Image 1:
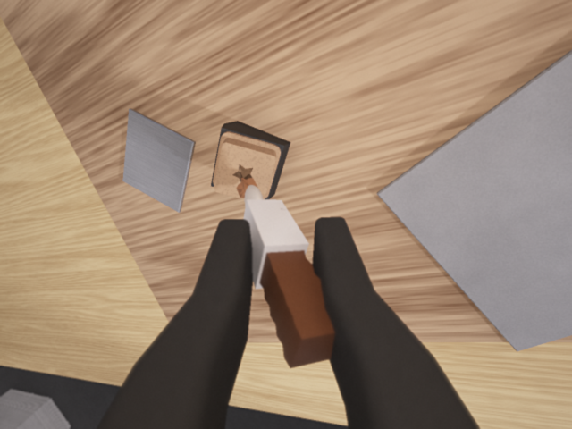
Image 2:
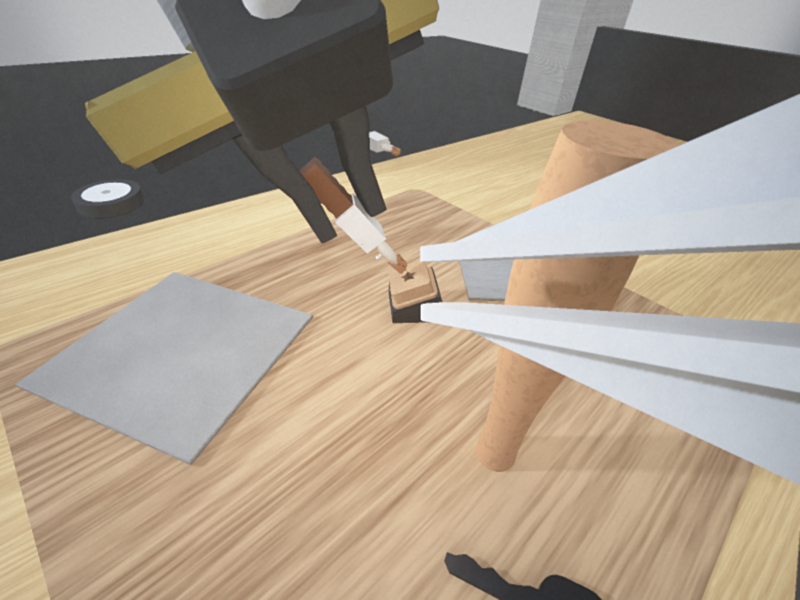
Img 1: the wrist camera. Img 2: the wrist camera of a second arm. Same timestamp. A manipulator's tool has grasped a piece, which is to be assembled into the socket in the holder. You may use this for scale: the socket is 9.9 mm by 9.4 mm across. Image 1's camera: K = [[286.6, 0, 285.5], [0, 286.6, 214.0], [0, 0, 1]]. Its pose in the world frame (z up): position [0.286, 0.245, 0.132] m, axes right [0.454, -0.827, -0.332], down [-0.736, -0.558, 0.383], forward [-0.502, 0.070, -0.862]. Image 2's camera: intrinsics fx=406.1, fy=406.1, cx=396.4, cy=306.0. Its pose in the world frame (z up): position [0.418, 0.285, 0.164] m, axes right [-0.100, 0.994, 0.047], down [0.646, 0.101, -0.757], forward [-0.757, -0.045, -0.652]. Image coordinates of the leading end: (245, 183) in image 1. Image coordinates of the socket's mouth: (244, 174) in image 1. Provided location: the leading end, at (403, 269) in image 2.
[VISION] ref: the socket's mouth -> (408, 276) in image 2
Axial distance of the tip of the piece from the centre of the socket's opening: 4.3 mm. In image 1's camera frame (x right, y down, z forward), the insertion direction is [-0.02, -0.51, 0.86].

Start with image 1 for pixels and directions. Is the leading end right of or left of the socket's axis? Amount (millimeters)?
1.4 mm right
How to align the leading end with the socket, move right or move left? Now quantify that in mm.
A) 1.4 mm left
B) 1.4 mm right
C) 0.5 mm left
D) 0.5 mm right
A
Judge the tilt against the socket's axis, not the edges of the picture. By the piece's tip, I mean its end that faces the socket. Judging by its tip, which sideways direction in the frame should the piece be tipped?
Right
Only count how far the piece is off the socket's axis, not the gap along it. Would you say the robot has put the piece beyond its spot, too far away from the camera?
Yes
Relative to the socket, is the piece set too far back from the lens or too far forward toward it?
Too far back from the lens, 1.8 mm.
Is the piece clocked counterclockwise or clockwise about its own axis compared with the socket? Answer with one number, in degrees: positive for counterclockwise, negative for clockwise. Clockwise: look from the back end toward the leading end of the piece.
5
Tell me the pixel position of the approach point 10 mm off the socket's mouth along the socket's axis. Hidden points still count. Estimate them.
(241, 184)
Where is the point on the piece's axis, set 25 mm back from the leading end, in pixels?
(259, 216)
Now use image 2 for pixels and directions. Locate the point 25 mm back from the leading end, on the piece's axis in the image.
(376, 241)
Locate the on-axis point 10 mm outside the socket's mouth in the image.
(403, 263)
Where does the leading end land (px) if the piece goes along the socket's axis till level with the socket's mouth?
(405, 275)
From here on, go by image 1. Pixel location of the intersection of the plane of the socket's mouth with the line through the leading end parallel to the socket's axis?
(246, 179)
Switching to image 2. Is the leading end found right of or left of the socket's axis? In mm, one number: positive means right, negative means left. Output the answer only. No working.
-1.2
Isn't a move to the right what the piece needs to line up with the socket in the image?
Yes
